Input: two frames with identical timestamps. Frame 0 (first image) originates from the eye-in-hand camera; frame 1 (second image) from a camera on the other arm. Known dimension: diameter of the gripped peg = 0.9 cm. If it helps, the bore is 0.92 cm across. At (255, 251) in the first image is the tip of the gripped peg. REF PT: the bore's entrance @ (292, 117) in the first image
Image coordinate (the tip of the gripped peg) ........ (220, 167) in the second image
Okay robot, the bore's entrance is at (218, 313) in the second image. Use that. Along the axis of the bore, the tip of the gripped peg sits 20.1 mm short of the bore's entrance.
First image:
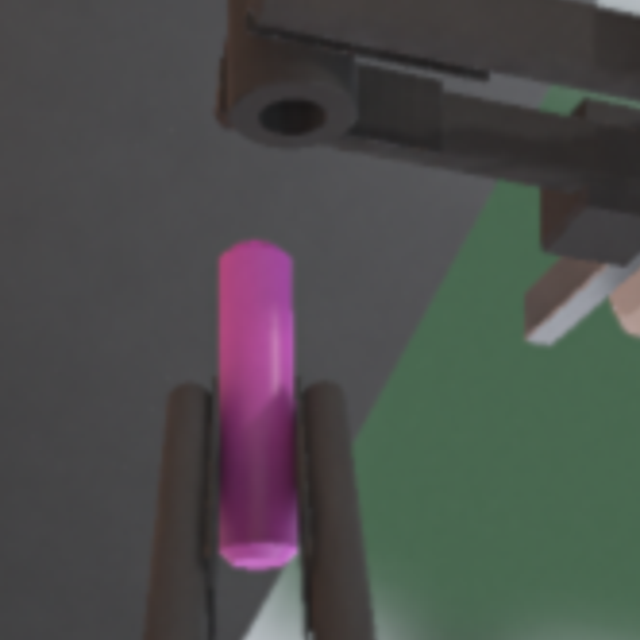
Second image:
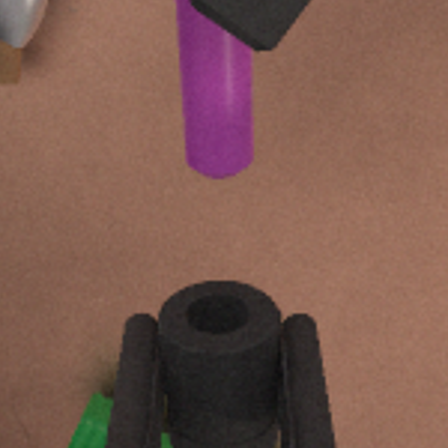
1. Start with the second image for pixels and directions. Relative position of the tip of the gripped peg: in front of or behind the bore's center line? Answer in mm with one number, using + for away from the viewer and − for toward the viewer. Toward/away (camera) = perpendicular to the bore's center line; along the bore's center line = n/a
5.5

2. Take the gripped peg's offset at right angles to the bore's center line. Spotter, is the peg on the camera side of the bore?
No

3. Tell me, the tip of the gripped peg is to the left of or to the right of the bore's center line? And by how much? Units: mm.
right, 1.1 mm

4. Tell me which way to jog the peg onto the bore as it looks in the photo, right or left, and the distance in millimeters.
Left, 1.1 millimeters
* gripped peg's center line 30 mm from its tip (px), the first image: (257, 486)
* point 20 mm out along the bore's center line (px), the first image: (296, 257)
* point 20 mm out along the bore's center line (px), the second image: (212, 189)
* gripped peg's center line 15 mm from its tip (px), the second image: (215, 58)
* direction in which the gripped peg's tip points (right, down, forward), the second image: [0.04, 0.79, 0.61]
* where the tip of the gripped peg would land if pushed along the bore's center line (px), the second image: (224, 290)
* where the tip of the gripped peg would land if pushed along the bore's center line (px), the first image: (253, 109)
